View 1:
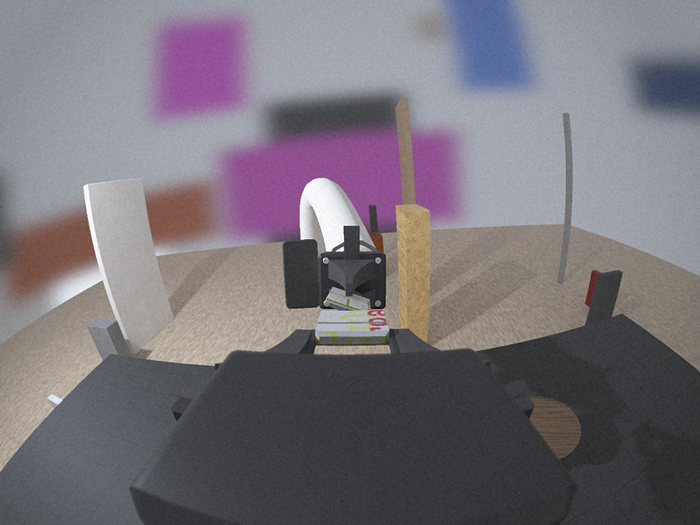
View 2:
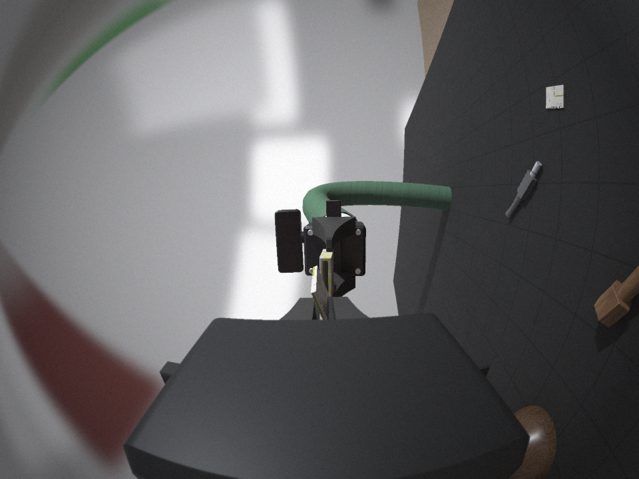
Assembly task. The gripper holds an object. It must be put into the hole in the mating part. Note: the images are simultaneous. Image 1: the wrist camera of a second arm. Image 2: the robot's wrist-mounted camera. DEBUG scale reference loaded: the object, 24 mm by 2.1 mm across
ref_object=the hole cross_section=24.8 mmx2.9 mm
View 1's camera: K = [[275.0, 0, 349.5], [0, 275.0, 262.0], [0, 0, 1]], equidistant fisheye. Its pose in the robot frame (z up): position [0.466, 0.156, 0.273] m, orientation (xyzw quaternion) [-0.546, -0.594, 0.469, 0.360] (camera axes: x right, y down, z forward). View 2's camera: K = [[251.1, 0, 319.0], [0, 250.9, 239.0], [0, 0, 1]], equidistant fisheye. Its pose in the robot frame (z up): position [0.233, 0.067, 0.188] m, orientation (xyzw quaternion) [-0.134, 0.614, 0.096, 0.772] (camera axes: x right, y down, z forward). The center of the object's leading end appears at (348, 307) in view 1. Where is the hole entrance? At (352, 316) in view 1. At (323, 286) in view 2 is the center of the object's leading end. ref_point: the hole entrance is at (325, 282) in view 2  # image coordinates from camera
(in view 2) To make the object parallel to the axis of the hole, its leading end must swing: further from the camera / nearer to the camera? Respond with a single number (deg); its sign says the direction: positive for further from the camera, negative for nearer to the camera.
0

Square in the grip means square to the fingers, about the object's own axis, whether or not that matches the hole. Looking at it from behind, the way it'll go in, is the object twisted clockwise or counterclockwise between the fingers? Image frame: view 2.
counterclockwise

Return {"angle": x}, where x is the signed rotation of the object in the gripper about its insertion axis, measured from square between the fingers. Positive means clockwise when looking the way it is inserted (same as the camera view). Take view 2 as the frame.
{"angle": -19}

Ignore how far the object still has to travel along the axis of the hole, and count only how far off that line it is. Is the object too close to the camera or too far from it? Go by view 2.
Too close

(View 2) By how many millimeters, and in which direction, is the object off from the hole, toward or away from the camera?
2 mm toward the camera

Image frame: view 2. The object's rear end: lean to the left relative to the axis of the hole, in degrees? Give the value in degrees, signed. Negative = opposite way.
-6

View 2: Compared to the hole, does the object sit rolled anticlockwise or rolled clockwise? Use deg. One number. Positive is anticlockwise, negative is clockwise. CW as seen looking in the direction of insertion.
19

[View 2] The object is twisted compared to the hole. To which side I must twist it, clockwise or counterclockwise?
Clockwise
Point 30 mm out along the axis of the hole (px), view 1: (352, 296)
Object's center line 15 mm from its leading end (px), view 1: (349, 300)
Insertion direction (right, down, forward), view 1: [0.00, 0.19, -0.98]
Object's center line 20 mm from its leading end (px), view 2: (324, 304)
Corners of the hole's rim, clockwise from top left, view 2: (322, 261), (327, 261), (328, 302), (323, 301)
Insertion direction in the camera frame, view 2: [0.11, -0.18, 0.98]
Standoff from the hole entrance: 12 mm
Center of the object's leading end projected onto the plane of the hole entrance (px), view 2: (325, 278)
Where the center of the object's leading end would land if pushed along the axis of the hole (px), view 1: (348, 316)
